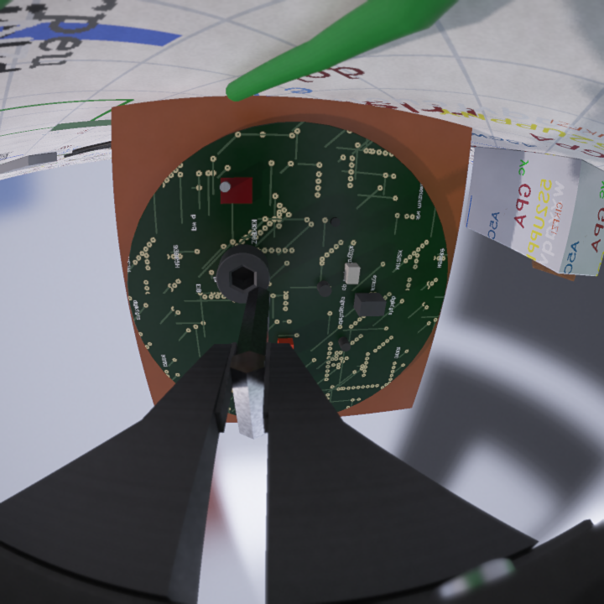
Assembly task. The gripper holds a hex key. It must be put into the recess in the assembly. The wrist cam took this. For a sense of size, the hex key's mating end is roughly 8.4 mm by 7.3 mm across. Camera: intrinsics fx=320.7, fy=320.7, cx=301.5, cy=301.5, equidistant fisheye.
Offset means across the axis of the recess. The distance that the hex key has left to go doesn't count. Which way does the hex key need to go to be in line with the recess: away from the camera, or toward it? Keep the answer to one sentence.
It needs to go toward the camera.
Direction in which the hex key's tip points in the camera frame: [-0.07, -0.40, 0.91]
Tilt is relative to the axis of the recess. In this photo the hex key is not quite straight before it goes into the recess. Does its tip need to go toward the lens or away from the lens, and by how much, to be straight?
Toward the lens, 2°
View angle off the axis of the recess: 22°
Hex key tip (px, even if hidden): (259, 296)
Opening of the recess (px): (242, 279)
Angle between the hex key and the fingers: 3°
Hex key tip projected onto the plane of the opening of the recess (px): (259, 294)
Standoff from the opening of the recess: 2.3 mm
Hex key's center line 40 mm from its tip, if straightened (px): (263, 368)
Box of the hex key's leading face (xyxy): [250, 287, 268, 305]
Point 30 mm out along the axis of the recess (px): (239, 322)
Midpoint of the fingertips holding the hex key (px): (252, 350)
